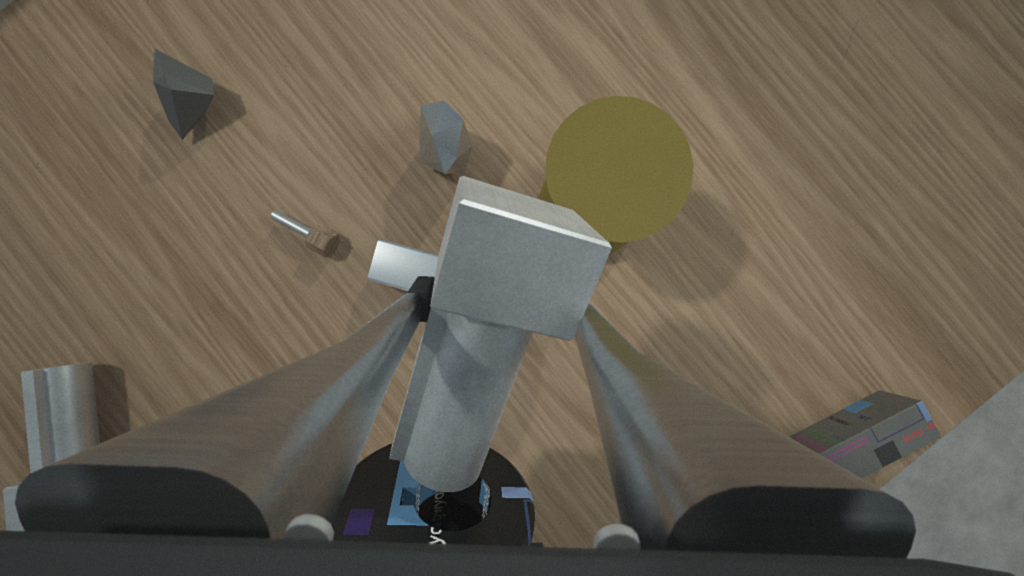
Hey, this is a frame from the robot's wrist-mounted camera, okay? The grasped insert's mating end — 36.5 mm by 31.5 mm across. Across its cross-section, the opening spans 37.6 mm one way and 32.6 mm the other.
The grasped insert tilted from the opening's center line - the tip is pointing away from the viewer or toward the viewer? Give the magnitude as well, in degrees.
away, 1°
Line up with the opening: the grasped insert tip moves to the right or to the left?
right
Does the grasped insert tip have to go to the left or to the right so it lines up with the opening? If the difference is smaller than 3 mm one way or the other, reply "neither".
right
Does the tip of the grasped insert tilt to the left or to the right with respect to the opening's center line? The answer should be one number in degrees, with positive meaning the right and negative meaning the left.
-11
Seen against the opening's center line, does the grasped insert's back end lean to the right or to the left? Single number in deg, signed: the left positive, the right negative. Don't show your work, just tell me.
-11
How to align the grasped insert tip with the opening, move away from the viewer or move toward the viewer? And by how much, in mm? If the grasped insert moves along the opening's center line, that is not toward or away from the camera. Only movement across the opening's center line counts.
away, 0.5 mm
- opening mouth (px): (452, 497)
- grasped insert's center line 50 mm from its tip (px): (477, 355)
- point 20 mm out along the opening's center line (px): (456, 459)
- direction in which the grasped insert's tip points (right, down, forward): [-0.31, 0.89, 0.34]
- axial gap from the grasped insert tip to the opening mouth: 20.3 mm
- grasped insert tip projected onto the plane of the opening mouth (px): (439, 497)
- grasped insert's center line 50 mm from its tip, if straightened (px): (451, 349)
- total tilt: 11°
